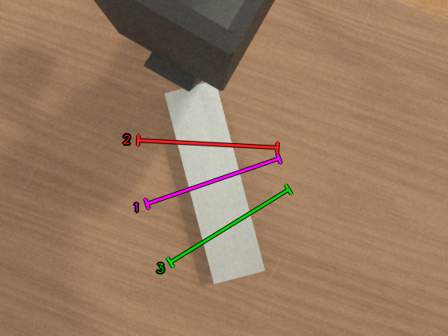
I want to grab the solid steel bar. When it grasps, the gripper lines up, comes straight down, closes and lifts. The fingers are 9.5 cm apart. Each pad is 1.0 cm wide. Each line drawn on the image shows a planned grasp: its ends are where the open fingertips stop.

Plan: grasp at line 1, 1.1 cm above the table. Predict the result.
It's held firmly, and lifts cleanly.
